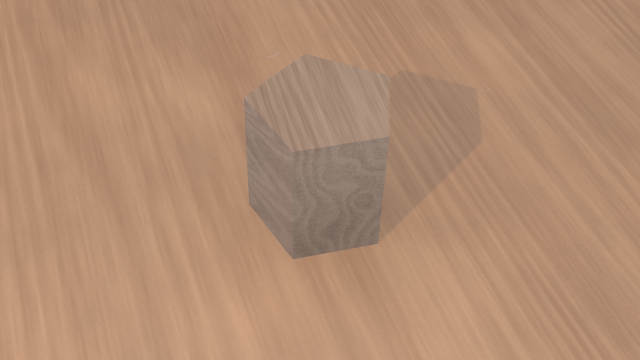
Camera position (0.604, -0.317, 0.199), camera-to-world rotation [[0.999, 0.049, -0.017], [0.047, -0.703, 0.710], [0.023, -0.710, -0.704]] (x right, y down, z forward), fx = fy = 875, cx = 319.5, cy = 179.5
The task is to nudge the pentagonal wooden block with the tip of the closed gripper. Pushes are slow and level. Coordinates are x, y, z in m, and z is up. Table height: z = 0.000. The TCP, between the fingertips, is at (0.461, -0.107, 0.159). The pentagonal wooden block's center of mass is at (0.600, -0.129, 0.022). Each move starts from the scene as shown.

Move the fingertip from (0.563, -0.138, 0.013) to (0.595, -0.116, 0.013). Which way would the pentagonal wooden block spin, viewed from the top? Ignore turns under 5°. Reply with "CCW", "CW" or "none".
CW

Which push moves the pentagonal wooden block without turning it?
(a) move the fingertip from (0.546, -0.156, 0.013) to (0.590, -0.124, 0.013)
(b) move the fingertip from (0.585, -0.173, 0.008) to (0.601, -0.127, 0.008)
(b)

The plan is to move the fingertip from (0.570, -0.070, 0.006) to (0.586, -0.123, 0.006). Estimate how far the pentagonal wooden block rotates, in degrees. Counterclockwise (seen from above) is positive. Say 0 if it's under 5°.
14

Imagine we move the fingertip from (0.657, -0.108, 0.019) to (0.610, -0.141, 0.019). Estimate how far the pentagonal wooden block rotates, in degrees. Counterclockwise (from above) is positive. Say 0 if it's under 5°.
-22

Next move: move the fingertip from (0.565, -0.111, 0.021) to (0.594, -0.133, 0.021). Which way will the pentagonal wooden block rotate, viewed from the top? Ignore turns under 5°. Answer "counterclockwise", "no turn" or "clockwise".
counterclockwise
